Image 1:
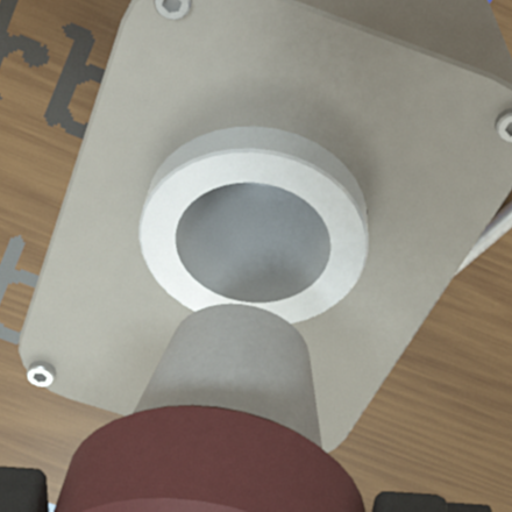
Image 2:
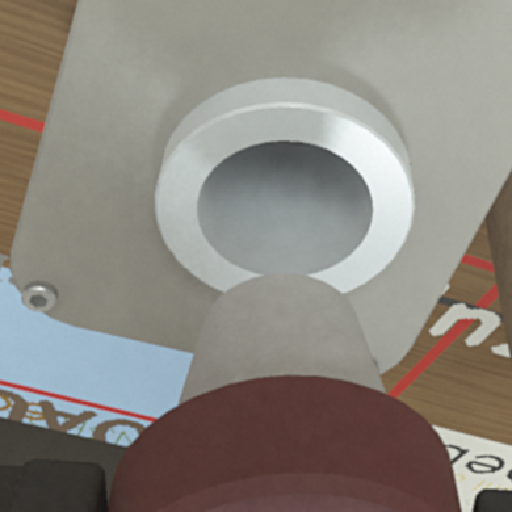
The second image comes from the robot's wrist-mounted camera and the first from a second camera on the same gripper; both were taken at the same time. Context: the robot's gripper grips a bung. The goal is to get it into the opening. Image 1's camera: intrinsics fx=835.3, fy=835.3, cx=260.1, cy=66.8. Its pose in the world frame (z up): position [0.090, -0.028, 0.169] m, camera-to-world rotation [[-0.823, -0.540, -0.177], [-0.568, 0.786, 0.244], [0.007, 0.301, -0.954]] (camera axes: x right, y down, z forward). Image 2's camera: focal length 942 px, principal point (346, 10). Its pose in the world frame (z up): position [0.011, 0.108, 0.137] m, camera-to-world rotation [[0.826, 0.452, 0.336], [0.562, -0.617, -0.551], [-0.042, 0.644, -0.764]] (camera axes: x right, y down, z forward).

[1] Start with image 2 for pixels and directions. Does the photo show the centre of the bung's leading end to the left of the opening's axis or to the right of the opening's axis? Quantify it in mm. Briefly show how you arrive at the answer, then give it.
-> Leading end at (280, 332), opening at (285, 212)
Gap along the axis ≈ 19.7 mm
Pushed straight in, it lands at (285, 211)
Its miss has a component of 0.3 px left
Scale that way ≈ 7.91 px/mm
Offset = 0.3 / 7.91 = 0.0 mm
=> 0.0 mm

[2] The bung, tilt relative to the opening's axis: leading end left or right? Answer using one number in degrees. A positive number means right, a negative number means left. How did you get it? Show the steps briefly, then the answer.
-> Leading end at (280, 332)
10 mm back along its center line: (282, 409)
If it were straight, that would be at (278, 411)
The difference has a component of 4.6 px right
At about 10.13 px/mm, that's 4.6 / 10.13 = 0.5 mm
Its back end leans asin(0.5 / 10) = 3° that way, so its leading end points left
=> -3

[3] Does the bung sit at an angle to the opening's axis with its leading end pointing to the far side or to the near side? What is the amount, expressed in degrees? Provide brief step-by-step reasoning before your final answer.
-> Leading end at (280, 332)
10 mm back along its center line: (282, 409)
If it were straight, that would be at (278, 411)
The difference has a component of 1.9 px to the near side
At about 6.83 px/mm, that's 1.9 / 6.83 = 0.3 mm
Its back end leans asin(0.3 / 10) = 2° that way, so its leading end points to the far side
=> 2° to the far side
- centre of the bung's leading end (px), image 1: (240, 353)
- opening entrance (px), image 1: (252, 245)
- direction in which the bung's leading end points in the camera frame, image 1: [0.12, -0.50, 0.86]
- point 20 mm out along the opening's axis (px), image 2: (281, 335)
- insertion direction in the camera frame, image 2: [-0.03, -0.48, 0.88]
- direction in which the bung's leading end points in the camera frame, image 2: [-0.08, -0.45, 0.89]
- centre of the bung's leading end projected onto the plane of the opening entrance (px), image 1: (252, 245)

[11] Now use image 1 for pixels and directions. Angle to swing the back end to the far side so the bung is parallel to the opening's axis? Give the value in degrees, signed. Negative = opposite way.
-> -2
